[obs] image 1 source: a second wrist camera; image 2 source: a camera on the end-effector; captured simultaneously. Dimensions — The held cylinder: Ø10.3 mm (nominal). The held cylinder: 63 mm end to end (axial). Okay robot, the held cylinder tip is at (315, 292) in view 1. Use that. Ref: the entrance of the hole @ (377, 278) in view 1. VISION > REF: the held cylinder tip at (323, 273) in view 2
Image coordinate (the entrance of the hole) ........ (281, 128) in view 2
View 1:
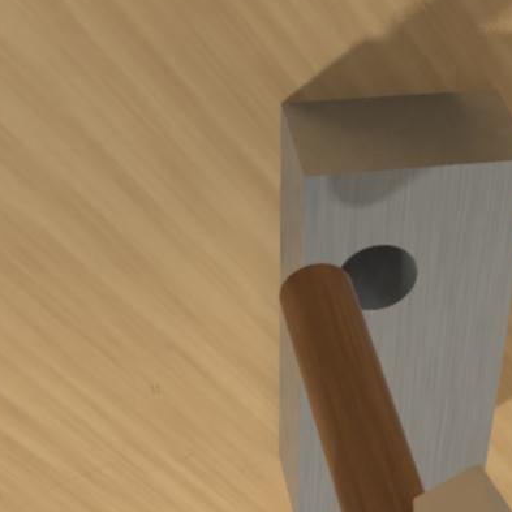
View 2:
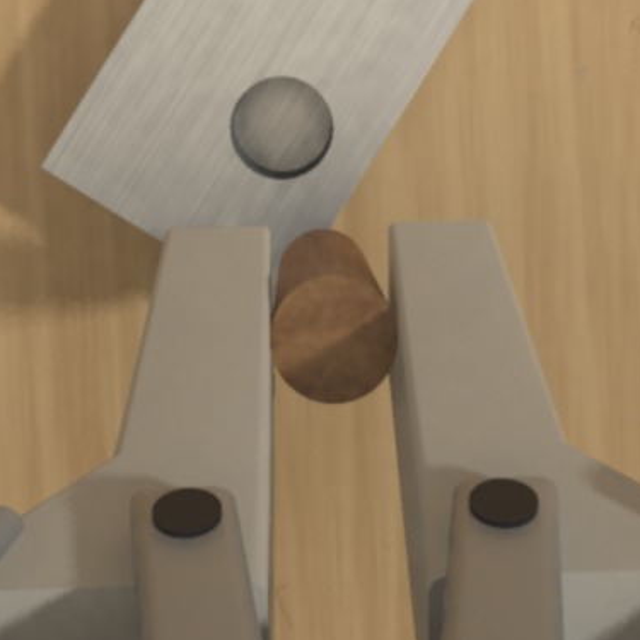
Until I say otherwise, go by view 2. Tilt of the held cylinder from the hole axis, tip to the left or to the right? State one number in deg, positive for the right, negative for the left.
0
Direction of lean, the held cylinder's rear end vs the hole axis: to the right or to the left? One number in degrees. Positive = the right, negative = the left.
0
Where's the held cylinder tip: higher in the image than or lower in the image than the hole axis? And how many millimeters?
lower, 16.0 mm
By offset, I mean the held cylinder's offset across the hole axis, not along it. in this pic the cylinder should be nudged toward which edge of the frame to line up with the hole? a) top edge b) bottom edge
a
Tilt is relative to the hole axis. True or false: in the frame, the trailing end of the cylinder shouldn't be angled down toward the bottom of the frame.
False
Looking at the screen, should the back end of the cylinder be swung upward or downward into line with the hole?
downward
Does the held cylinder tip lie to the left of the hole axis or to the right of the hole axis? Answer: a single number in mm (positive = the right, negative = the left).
4.9
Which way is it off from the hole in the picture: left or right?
Right
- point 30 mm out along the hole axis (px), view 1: (424, 414)
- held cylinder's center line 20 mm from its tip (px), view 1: (348, 394)
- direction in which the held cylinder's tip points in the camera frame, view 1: [-0.26, -0.71, 0.65]
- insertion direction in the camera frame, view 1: [-0.24, -0.69, 0.68]
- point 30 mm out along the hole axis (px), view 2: (279, 140)
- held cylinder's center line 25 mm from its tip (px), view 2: (326, 294)
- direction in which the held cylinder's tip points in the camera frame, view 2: [-0.03, 0.01, 1.00]
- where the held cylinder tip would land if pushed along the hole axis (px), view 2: (321, 258)
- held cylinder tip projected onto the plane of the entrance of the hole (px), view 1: (296, 226)
